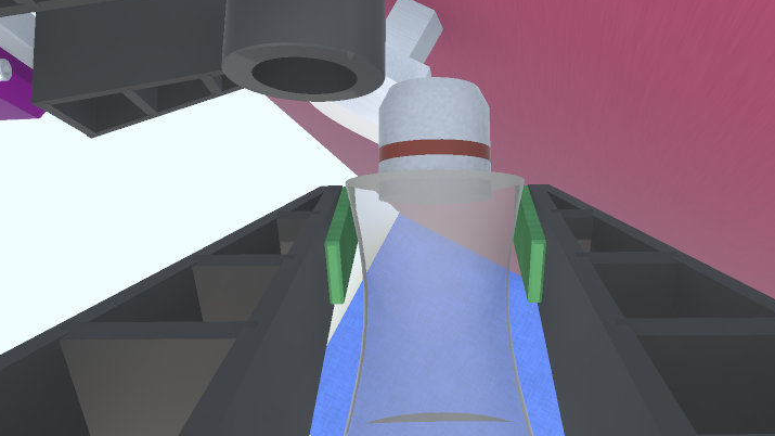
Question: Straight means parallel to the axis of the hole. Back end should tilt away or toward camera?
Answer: toward

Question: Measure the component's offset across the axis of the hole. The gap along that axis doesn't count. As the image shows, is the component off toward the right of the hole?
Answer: Yes

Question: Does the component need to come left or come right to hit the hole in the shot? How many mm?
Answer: Left, 25 mm

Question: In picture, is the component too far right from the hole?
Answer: Yes

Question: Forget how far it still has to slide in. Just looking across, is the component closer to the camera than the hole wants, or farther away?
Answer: closer

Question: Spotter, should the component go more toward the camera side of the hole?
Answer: No
